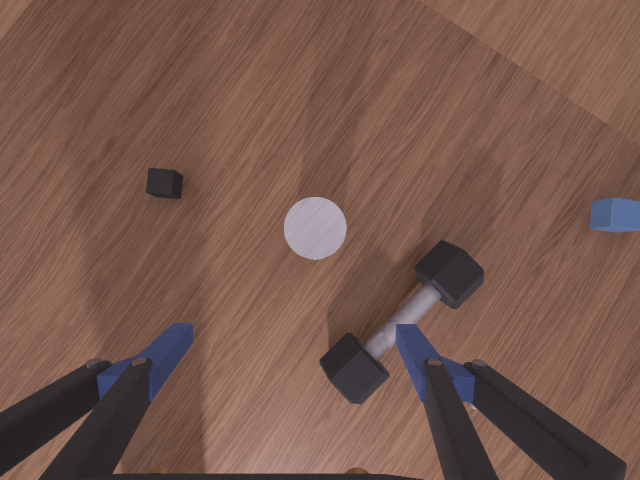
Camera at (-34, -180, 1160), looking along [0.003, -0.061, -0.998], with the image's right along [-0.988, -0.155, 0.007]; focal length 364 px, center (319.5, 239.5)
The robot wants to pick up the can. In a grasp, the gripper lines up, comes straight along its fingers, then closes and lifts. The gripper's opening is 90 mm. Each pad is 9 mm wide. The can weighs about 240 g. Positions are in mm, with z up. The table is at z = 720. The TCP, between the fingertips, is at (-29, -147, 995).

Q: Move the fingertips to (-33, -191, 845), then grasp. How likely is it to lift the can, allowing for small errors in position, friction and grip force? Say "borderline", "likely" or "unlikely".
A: borderline

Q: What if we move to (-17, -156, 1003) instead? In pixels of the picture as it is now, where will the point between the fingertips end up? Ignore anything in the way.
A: (268, 312)

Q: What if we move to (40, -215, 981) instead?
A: (182, 169)
